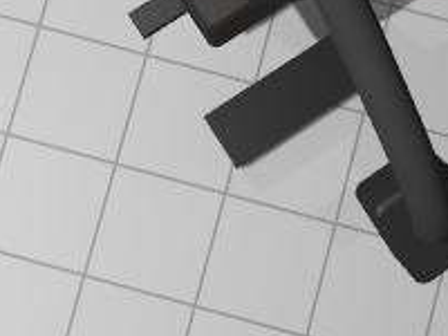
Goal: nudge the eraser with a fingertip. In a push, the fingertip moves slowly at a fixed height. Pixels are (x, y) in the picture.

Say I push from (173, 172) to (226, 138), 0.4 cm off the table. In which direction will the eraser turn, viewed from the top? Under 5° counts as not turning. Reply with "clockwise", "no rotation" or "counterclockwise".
no rotation
